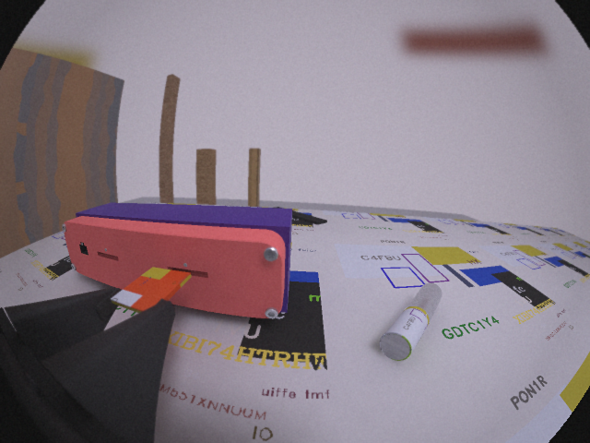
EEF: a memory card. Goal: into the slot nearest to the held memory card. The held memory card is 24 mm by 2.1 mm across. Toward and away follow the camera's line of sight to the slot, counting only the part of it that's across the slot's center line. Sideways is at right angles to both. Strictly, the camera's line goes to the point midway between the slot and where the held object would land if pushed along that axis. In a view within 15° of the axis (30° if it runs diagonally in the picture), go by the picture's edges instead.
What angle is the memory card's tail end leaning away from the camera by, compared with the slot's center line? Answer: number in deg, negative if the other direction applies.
+2

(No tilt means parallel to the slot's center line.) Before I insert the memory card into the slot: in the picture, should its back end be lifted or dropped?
Dropped

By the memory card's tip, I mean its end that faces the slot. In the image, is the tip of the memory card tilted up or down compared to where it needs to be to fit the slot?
down
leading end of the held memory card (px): (171,271)
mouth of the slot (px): (186,272)
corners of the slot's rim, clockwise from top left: (167,266), (207,272), (208,278), (168,271)
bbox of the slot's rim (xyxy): [167, 266, 208, 278]
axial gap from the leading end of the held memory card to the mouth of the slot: 9.5 mm
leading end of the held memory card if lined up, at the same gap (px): (178,281)
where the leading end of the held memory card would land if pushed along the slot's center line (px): (180,263)
